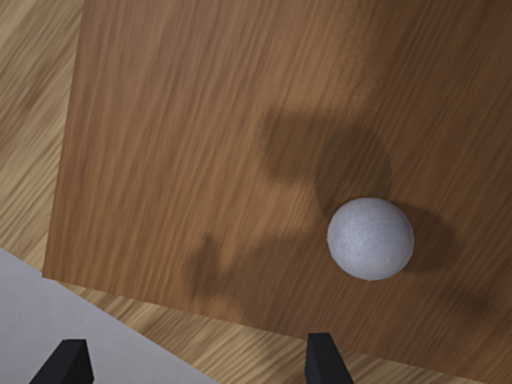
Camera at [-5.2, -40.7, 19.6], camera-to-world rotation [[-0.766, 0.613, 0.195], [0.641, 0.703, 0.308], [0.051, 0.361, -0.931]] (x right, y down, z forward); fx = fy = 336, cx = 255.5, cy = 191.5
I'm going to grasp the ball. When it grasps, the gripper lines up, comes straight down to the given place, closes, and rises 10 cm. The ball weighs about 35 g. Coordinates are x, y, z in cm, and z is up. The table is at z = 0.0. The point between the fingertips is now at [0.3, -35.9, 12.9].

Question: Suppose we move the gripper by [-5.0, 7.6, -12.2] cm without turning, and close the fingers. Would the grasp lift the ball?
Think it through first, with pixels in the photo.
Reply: Open fingertips: [316, 226] and [402, 225]
Their height above the table: 0.7 cm
Way in: clear.
The fingers overlap it by 4.1 cm from their tips.
Width at the pads: 4.7 cm
Once gripped, the pads press on it about 5° from head-on.
Weight: about 35 g
Center of mass: [369, 238], 0.1 cm horizontally from the middle of where it's gripped
The pads can hold that.
Answer: Yes

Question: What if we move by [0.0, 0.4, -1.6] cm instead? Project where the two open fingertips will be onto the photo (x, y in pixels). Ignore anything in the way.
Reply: [121, 324] and [303, 320]

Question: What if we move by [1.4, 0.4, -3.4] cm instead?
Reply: [110, 307] and [264, 304]

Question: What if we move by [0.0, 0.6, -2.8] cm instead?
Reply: [137, 300] and [299, 297]

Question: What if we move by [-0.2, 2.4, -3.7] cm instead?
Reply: [181, 311] and [327, 308]
